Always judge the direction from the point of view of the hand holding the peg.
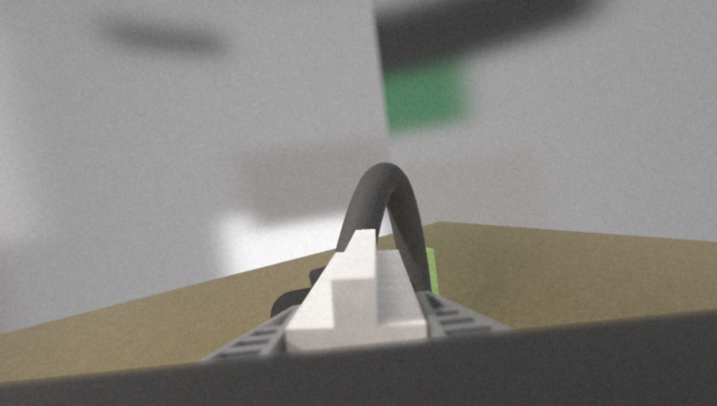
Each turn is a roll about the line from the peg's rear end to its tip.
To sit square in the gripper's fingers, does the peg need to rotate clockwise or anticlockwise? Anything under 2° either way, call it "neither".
Anticlockwise

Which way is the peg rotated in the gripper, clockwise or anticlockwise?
Clockwise
